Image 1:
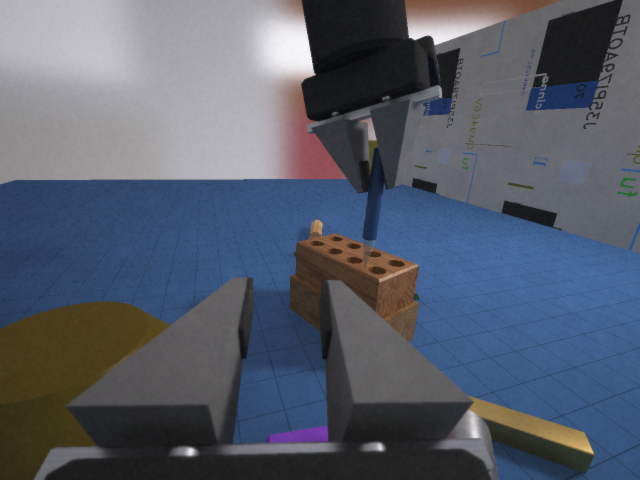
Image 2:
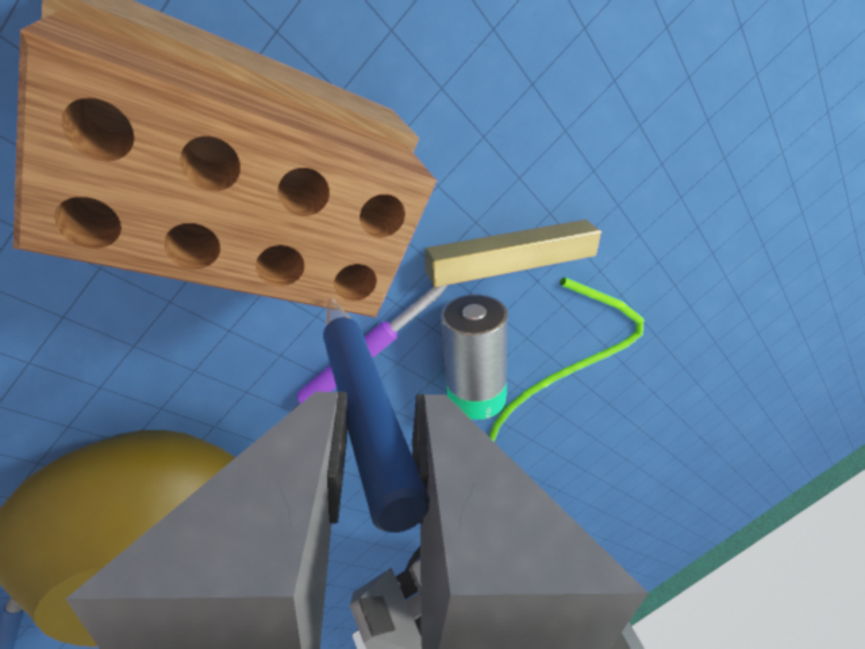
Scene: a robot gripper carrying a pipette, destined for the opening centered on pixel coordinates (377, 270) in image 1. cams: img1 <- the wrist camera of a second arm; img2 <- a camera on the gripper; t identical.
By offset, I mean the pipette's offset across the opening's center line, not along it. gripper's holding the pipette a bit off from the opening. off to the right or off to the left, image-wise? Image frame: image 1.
to the left

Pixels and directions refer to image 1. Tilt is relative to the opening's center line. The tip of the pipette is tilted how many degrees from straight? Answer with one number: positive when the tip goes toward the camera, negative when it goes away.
+8°

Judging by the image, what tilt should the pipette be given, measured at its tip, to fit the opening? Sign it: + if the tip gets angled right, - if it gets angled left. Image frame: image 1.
2°

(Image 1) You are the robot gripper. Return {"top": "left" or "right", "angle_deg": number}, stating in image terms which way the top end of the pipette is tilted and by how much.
{"top": "right", "angle_deg": 2}

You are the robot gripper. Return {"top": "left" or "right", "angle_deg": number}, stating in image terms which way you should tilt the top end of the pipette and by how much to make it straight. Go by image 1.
{"top": "left", "angle_deg": 2}
